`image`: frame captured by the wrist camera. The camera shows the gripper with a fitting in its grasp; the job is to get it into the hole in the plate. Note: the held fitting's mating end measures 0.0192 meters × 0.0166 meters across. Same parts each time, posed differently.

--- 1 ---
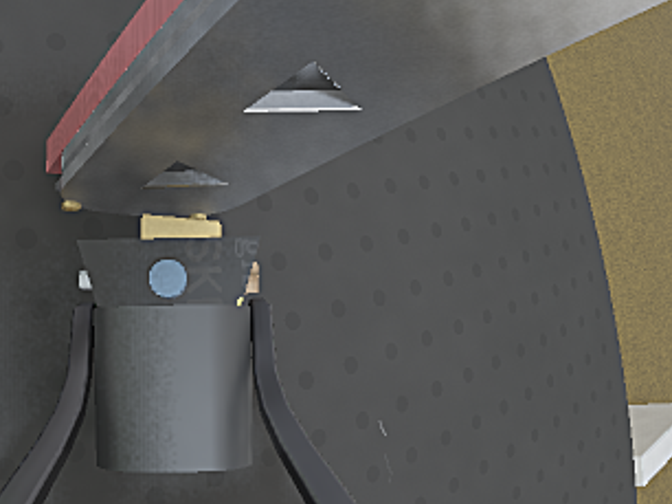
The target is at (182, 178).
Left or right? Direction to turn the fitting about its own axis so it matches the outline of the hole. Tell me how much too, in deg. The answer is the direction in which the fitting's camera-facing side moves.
right, 27°
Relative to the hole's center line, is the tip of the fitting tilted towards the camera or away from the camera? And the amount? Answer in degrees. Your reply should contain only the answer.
towards, 3°
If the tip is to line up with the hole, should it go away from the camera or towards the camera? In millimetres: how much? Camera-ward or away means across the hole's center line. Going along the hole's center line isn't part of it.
away, 1 mm
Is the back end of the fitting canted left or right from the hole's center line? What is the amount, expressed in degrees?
0°
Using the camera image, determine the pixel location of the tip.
(170, 222)
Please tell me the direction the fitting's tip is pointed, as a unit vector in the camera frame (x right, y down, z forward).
[-0.02, -1.00, 0.10]

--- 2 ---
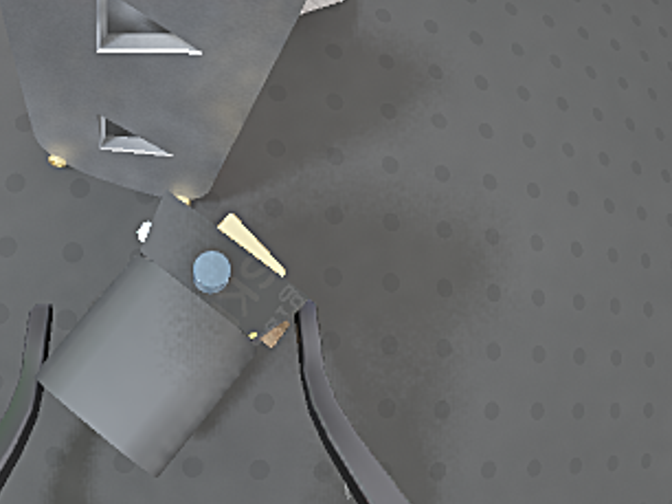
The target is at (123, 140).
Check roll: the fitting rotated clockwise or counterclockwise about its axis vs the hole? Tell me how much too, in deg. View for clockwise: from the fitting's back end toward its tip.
counterclockwise, 8°
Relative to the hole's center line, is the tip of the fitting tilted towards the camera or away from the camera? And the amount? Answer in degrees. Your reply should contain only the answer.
away, 1°
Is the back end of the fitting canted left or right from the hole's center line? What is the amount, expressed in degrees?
left, 22°
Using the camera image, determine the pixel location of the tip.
(247, 241)
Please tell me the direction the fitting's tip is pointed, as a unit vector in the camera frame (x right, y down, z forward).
[0.62, -0.75, 0.21]
